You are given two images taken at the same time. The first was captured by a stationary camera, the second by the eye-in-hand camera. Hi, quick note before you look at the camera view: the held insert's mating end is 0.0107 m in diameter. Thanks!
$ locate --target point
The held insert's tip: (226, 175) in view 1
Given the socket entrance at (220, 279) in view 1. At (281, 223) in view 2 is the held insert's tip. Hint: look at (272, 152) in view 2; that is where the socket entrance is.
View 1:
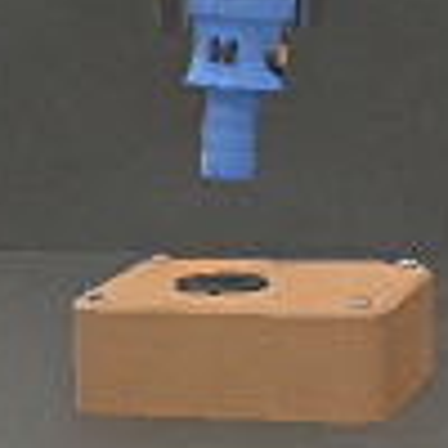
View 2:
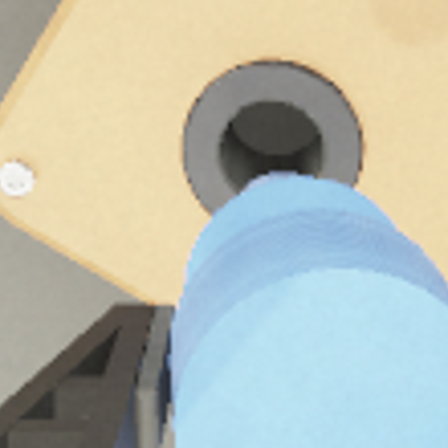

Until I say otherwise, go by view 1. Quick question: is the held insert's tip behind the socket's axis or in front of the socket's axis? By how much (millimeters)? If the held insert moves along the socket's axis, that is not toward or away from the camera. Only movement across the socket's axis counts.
in front, 0.5 mm
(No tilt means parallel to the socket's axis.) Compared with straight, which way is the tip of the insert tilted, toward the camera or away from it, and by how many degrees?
Toward the camera, 2.3°
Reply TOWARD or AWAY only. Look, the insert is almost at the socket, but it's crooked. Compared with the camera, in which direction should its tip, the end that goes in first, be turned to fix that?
AWAY
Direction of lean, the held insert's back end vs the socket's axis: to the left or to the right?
right
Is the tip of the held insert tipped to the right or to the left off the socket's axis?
left
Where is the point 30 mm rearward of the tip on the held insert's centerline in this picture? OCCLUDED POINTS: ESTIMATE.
(236, 34)
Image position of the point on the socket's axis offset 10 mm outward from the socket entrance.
(219, 233)
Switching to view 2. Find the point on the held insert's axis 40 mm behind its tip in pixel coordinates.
(323, 376)
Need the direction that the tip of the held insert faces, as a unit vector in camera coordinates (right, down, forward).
[-0.10, -0.35, 0.93]
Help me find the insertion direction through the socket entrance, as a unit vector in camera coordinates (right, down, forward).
[0.00, -0.36, 0.93]
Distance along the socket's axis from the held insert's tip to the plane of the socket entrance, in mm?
22.3 mm
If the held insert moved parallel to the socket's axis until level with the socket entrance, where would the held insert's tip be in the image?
(286, 161)
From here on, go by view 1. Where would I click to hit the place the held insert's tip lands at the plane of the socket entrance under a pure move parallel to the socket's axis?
(229, 279)
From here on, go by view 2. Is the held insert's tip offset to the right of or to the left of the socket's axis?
right
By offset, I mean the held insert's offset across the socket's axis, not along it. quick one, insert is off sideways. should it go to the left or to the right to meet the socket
to the left
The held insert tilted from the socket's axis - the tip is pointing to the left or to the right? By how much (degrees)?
left, 5.9°
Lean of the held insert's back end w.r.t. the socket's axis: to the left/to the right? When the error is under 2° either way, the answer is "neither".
right
